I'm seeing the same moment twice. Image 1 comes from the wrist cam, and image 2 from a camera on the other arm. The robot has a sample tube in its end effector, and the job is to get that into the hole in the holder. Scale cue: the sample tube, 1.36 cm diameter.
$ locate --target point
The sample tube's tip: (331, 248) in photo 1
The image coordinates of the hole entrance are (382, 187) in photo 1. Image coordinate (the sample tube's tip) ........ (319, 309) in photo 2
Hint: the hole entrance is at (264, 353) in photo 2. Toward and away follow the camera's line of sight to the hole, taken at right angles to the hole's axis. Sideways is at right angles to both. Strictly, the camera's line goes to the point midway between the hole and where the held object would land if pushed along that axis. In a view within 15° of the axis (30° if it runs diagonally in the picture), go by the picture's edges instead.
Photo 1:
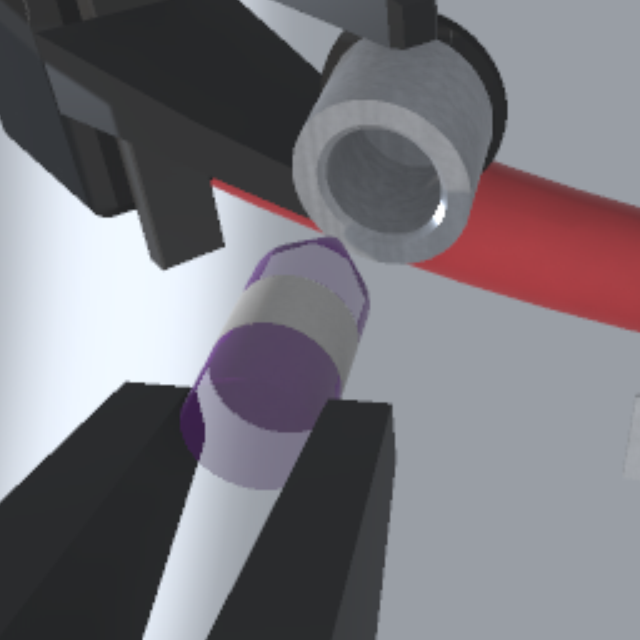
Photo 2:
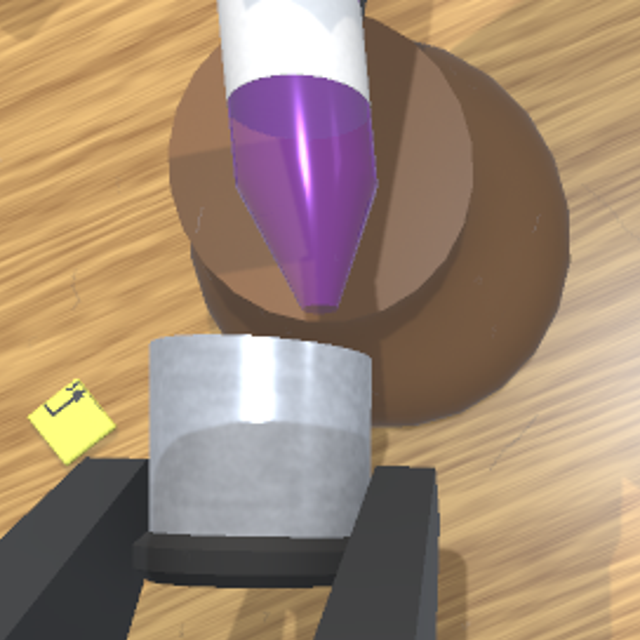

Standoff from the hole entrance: 3.6 mm
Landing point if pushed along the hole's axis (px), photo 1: (338, 232)
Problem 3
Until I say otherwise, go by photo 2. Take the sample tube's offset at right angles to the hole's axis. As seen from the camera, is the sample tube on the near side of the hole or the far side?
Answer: near
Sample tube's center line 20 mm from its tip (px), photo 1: (296, 330)
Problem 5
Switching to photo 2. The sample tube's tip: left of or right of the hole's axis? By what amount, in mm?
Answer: 5.4 mm right
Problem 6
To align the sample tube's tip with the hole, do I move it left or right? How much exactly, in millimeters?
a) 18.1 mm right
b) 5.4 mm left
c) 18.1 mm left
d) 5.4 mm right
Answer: b
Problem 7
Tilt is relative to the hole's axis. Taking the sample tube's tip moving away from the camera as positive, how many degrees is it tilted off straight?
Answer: -5.1°
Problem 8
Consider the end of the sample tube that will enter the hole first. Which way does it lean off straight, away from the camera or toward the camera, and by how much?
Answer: Toward the camera, 5.1°
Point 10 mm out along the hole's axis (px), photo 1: (364, 231)
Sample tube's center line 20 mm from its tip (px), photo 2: (300, 109)
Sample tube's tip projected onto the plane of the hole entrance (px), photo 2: (319, 346)
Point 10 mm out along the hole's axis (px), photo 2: (265, 257)
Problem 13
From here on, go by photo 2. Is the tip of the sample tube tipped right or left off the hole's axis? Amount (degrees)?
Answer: 5.9 deg right
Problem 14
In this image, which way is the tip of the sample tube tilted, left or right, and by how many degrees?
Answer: Right, 5.9 degrees
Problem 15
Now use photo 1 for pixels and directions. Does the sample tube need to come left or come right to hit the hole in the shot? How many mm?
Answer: Right, 2.7 mm
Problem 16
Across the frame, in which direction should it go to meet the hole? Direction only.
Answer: right
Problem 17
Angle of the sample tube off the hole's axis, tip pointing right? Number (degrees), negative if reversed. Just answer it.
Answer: -0.2
